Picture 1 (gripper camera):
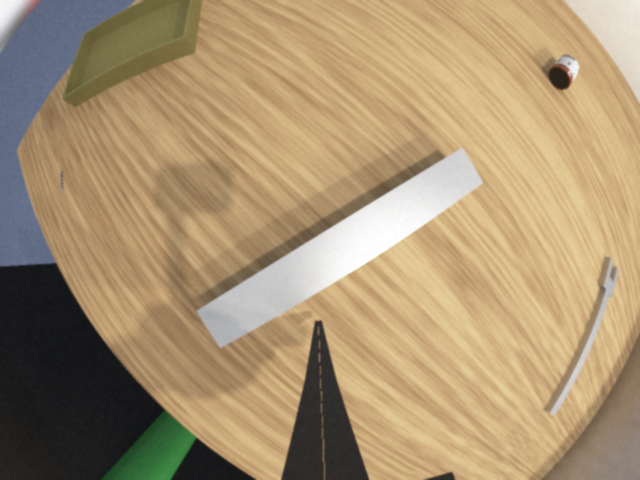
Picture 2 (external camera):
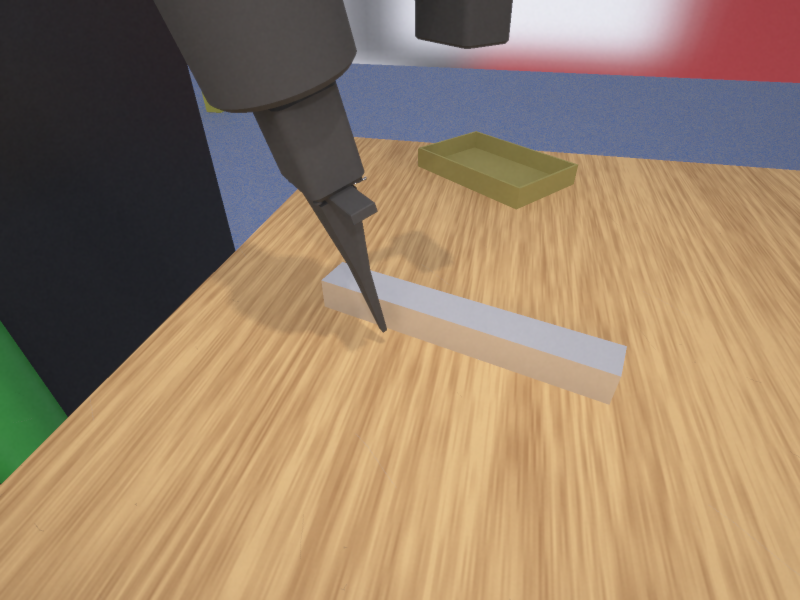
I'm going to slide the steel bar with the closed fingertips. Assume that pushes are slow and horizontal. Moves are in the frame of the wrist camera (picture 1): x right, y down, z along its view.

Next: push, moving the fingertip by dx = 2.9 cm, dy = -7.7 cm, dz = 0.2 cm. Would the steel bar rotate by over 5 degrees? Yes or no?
No

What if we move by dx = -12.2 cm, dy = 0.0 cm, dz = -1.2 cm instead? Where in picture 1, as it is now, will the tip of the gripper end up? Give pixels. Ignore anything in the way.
(155, 316)

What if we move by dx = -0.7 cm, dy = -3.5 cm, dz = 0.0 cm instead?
(307, 273)

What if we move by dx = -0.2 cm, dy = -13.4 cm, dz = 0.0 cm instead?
(316, 131)
